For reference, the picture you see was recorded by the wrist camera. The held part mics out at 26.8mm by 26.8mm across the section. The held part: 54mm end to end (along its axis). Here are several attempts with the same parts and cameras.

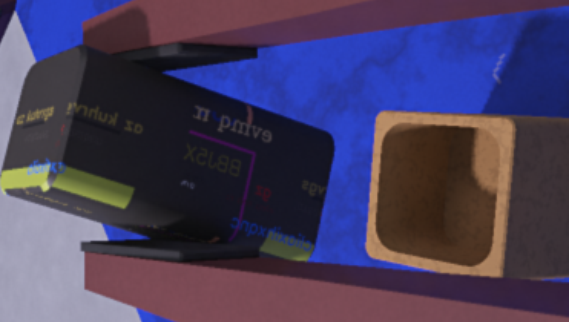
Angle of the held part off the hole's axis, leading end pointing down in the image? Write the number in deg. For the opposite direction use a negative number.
17

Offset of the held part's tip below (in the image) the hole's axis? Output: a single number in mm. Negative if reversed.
1

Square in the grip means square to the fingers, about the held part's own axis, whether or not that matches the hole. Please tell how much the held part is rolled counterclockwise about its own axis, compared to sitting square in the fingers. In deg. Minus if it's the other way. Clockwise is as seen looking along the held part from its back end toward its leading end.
3

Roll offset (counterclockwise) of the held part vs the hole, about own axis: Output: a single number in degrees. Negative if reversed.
7
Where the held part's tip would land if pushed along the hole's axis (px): [440, 197]

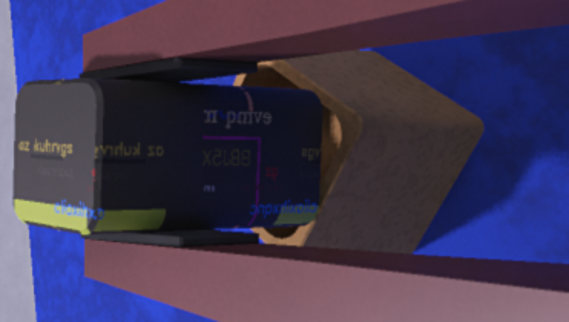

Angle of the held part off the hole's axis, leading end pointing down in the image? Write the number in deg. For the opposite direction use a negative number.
0

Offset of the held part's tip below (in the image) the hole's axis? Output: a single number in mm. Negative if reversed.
1

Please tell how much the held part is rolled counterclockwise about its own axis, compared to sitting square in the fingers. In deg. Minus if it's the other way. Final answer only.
-4

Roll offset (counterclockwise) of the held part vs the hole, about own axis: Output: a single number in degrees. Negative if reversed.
30
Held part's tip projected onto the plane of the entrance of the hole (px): [277, 156]

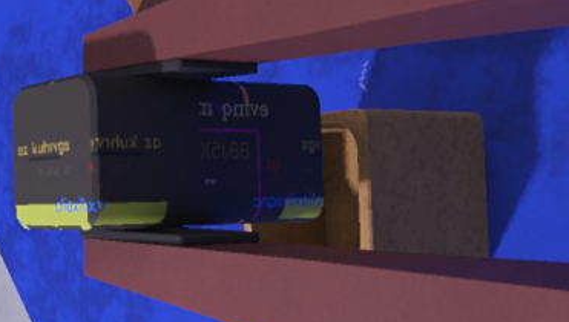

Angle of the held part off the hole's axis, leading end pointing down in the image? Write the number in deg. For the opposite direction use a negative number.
0

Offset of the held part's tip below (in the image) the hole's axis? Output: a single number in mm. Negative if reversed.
-9

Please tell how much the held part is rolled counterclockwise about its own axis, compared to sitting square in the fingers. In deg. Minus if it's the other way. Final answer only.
2

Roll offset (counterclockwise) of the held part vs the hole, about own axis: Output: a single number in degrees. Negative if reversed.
0
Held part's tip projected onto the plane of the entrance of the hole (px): [310, 155]

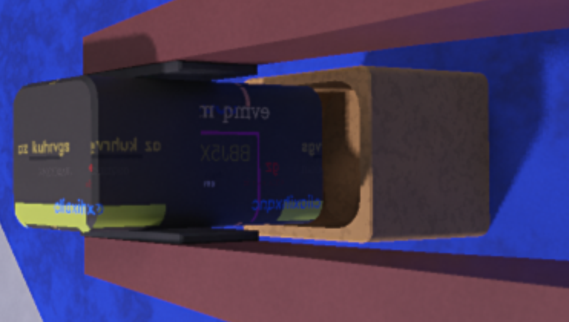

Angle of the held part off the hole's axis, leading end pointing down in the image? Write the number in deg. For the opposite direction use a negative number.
0

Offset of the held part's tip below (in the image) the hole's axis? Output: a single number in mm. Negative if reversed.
0

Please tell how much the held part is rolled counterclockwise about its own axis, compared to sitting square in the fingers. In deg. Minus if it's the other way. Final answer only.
0

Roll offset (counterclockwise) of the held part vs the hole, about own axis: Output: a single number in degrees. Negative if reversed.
0
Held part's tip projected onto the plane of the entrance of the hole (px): [300, 155]

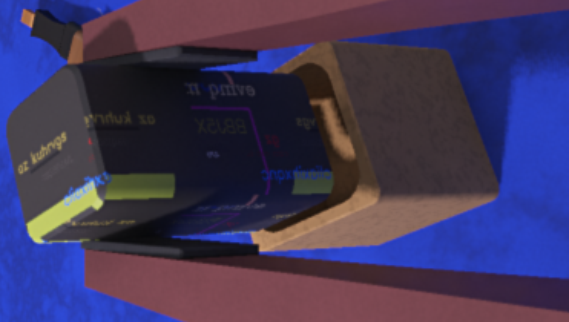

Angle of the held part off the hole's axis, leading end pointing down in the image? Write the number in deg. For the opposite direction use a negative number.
0

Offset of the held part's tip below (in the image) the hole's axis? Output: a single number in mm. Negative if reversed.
1

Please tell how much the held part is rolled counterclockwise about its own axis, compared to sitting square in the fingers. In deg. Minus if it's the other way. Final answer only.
21

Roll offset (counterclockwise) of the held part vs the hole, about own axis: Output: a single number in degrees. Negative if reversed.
0
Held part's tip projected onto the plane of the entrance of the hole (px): [289, 154]

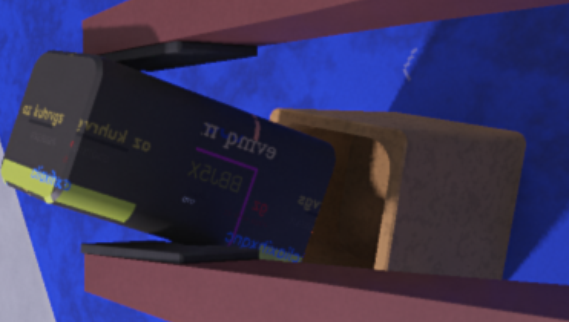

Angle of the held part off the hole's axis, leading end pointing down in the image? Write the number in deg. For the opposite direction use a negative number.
16

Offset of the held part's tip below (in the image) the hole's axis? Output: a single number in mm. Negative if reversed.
-1

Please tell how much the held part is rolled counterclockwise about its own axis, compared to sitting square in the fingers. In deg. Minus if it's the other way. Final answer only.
-10

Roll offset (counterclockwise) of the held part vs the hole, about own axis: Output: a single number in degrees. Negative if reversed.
1
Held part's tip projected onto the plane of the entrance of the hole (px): [308, 199]

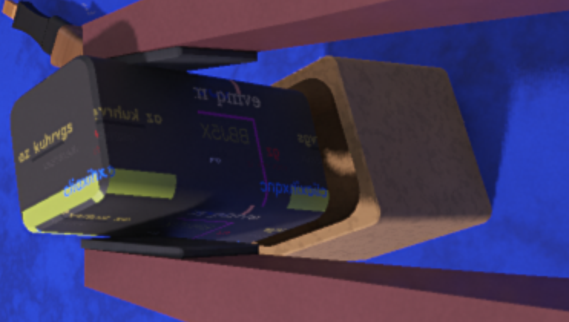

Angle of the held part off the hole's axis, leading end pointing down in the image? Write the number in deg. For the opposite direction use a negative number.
4

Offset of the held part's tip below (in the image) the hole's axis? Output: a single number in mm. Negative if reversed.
1

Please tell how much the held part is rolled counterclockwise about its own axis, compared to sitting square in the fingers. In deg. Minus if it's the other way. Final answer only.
18

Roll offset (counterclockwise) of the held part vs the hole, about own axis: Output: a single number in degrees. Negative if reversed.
0
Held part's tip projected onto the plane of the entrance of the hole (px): [277, 169]

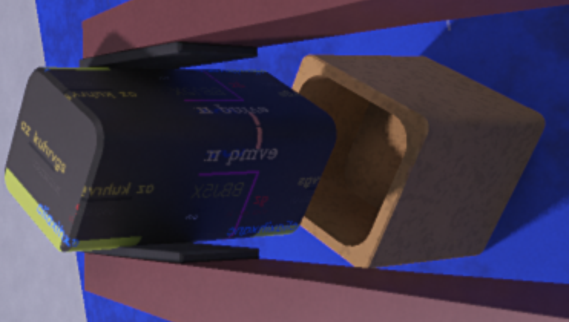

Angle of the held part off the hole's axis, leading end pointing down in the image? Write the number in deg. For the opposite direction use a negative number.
1

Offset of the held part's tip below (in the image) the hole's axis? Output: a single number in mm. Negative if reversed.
-2

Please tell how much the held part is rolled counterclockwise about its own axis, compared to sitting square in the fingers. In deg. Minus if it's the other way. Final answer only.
-31

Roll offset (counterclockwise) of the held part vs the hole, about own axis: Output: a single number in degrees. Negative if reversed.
-2
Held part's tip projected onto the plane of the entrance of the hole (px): [328, 148]
